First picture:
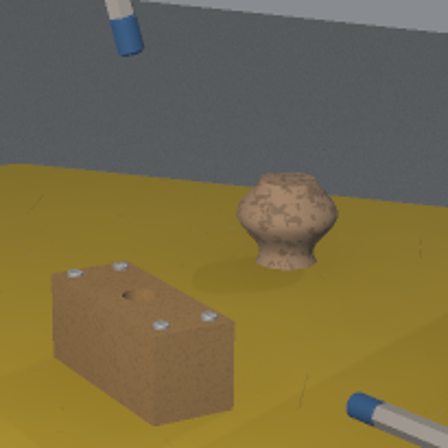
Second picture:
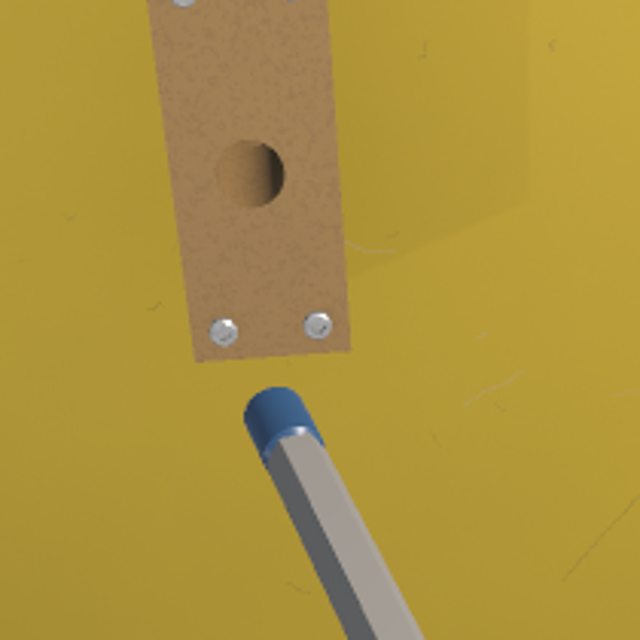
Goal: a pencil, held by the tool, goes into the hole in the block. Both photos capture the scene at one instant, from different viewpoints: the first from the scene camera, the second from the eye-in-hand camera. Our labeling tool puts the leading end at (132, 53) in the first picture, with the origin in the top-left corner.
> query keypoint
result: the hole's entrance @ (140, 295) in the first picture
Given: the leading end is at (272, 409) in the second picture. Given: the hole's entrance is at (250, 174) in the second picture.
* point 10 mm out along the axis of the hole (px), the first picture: (140, 263)
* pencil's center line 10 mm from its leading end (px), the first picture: (123, 19)
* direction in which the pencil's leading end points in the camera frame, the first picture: [0.23, 0.89, 0.39]
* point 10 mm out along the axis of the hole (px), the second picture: (251, 198)
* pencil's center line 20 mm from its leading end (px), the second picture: (316, 499)
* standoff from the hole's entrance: 72.9 mm
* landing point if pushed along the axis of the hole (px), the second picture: (257, 190)
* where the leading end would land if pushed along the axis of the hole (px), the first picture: (133, 292)

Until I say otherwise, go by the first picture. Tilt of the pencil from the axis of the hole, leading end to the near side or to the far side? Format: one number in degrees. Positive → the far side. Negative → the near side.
1

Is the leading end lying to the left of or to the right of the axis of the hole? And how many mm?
2.1 mm left

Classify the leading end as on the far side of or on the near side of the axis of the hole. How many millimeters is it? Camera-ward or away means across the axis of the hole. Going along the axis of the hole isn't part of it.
2.0 mm to the far side

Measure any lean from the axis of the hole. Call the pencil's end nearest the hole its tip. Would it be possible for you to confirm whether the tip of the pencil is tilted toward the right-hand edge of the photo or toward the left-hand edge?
It is tilted toward the right-hand edge.
